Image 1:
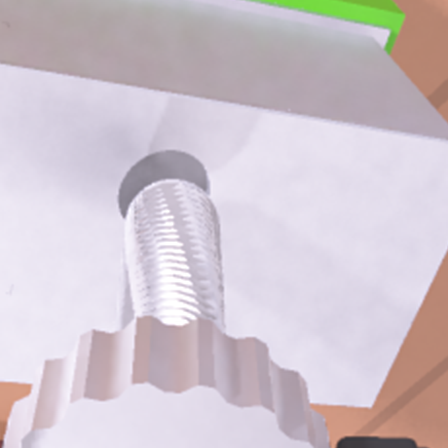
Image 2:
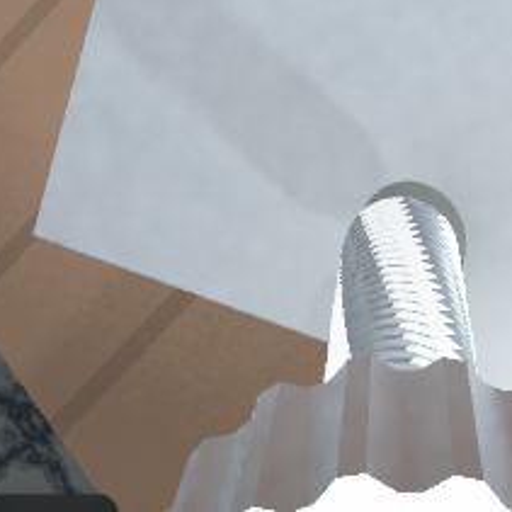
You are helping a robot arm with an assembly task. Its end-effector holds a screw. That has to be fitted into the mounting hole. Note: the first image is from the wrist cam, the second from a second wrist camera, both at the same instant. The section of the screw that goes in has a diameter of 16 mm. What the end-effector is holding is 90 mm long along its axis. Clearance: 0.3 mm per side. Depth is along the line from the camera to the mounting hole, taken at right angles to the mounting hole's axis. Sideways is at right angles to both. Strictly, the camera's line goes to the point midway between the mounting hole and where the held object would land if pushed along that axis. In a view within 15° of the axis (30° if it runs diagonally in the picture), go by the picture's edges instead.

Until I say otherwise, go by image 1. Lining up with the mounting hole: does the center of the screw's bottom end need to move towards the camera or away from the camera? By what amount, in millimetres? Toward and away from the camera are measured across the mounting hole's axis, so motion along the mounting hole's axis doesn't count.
0.4 mm away
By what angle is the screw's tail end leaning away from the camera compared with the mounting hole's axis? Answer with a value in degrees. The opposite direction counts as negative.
-15
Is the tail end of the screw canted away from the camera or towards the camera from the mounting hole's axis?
towards
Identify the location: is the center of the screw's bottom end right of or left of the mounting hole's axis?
left
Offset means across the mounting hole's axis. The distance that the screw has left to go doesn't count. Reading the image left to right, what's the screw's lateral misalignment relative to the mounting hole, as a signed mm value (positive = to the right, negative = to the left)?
-0.9 mm
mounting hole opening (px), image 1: (164, 194)
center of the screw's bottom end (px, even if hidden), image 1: (172, 222)
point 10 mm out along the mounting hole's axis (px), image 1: (179, 224)
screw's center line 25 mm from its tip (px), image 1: (171, 285)
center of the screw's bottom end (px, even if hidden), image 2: (399, 252)
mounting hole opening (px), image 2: (409, 240)
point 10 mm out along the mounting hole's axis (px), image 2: (391, 252)
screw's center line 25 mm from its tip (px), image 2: (400, 328)
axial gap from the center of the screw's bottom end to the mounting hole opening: 9.3 mm
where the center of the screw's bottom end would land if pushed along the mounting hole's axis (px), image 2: (416, 240)
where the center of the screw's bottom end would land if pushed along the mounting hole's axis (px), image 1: (159, 194)
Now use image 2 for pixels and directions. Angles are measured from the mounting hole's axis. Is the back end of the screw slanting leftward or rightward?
It slants rightward.
